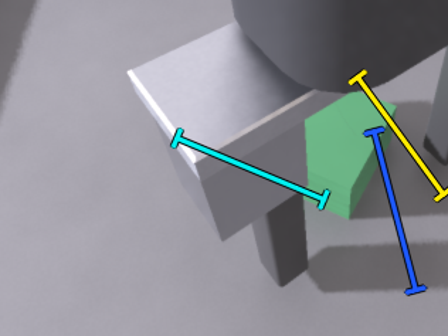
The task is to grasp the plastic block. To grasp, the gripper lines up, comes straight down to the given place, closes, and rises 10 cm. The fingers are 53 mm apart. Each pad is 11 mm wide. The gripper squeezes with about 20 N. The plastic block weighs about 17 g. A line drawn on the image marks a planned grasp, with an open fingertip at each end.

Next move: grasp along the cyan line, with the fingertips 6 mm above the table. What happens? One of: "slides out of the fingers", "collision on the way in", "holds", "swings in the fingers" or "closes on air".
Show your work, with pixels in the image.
Open fingertips: [177, 138] and [323, 199]
Way in: a finger hits the plastic block at [358, 175].
Answer: collision on the way in
